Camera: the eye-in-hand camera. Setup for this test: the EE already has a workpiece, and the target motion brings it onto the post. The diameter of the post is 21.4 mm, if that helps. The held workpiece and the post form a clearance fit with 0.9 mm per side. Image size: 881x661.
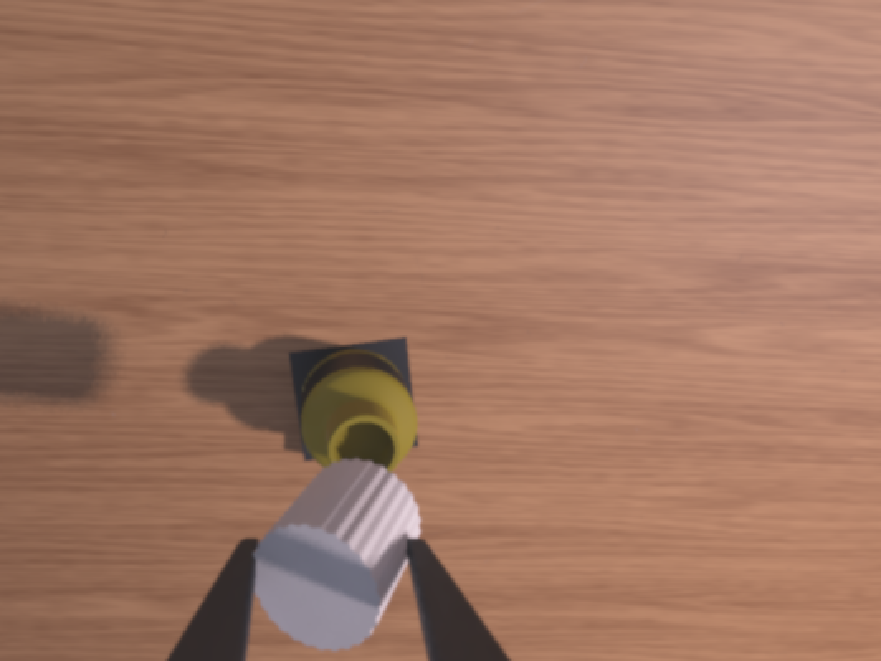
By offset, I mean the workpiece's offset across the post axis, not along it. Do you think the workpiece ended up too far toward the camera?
No

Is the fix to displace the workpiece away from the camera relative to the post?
No

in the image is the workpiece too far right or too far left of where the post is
too far left

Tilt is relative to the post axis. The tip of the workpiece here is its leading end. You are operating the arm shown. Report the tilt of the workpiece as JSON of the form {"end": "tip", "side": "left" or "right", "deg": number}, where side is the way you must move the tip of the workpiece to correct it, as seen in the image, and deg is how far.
{"end": "tip", "side": "left", "deg": 24}

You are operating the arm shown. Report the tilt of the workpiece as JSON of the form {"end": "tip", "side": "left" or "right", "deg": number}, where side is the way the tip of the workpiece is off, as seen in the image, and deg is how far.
{"end": "tip", "side": "right", "deg": 24}

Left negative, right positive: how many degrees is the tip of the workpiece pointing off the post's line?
24°
